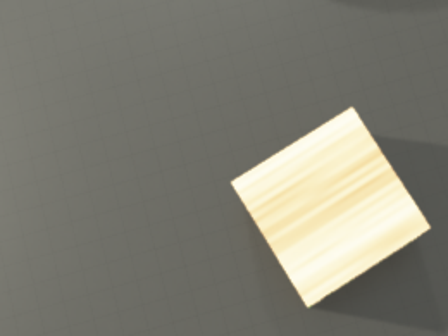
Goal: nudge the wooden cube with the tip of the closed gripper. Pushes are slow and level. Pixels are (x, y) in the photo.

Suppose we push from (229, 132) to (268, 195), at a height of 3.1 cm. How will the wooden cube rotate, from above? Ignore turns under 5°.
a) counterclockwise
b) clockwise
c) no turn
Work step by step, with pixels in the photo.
In the photo, it goes mostly down.
The center of mass is at (329, 211).
The push's line passes left of the center of mass.
Pushing down, left of the center of mass, turns it counterclockwise.
Answer: a
